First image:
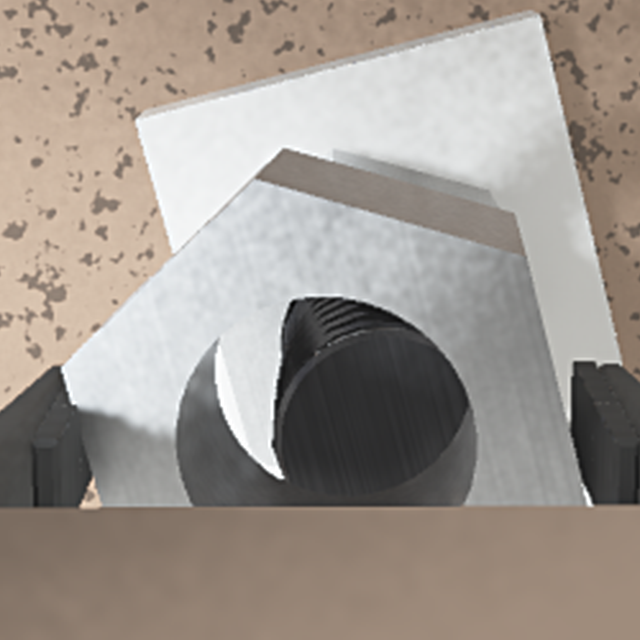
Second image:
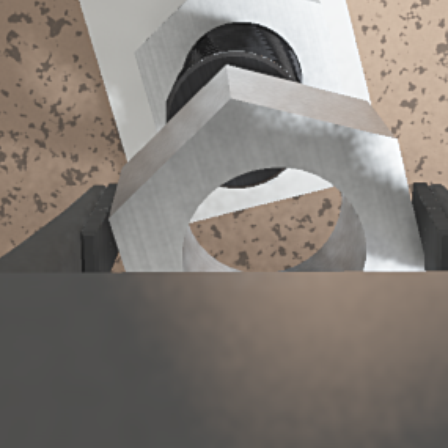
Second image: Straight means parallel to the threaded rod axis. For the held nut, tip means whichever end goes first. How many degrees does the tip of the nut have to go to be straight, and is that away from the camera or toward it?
2°, away from the camera
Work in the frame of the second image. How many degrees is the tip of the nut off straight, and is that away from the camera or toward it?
2°, toward the camera
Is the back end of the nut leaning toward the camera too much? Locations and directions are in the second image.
No
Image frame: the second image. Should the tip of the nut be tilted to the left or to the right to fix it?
The tip should be tilted to the right.
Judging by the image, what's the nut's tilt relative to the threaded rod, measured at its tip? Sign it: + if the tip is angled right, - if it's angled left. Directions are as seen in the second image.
-5°
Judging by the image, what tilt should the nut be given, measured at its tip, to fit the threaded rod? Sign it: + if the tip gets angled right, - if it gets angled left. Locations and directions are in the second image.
5°
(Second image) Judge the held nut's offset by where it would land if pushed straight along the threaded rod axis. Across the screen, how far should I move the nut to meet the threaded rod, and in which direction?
5 mm to the left
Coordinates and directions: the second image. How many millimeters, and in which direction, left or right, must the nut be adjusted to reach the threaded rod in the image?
5 mm, left
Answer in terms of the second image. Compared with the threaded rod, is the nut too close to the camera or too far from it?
Too far
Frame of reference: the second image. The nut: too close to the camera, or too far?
Too far
